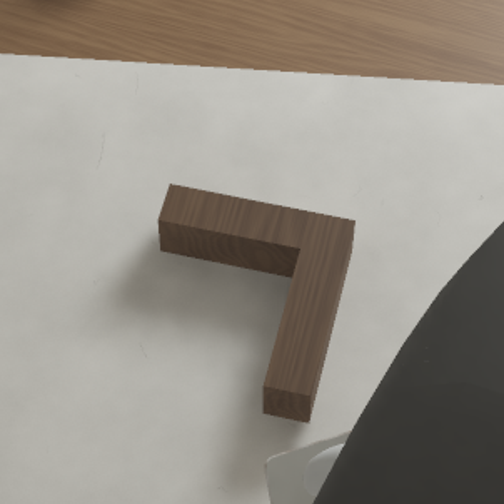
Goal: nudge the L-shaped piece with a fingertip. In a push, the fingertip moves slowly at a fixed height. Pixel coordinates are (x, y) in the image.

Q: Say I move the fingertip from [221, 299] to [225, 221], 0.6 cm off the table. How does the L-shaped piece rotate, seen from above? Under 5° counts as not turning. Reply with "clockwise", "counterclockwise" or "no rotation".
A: clockwise

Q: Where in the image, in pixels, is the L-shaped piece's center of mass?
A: [277, 279]

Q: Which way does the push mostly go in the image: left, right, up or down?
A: up
